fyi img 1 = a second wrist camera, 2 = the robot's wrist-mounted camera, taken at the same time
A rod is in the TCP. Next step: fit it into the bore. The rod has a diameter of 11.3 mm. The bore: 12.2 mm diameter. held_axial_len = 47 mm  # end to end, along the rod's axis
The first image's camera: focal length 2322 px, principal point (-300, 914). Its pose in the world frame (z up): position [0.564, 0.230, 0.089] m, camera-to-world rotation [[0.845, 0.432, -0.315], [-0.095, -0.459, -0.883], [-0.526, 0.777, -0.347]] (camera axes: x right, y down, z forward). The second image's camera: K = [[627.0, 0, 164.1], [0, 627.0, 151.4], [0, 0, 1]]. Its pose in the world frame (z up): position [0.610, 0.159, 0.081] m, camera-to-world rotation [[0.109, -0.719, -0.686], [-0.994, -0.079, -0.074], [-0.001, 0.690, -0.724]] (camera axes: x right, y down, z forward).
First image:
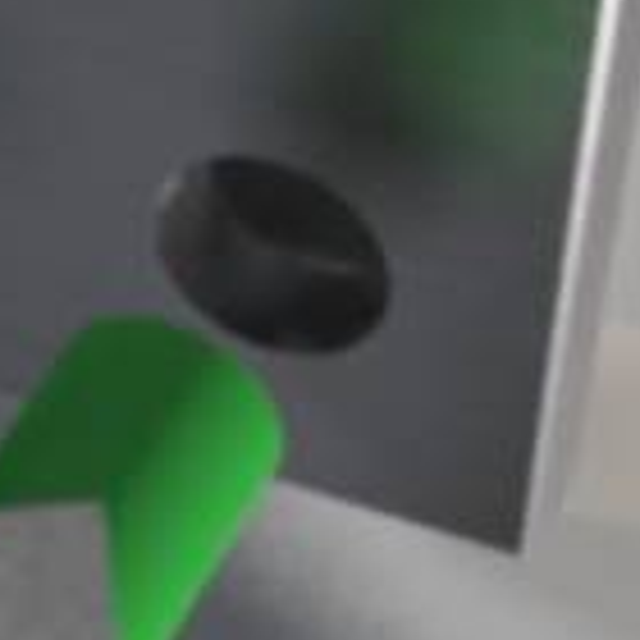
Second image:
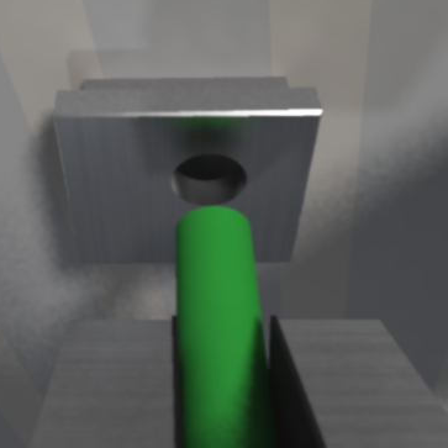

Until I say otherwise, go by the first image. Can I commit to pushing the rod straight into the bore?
Yes. It's lined up and straight, so push it straight in.
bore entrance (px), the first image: (269, 259)
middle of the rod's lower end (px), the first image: (169, 408)
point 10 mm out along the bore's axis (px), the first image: (174, 405)
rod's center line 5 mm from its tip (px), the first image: (119, 485)
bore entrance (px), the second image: (208, 181)
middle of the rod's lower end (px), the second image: (212, 231)
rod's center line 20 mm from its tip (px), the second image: (221, 354)
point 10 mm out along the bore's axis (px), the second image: (212, 229)
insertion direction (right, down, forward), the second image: [0.00, -0.69, 0.72]
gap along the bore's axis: 10.2 mm
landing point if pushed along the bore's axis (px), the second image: (209, 181)
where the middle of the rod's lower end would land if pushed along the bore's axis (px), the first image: (266, 259)
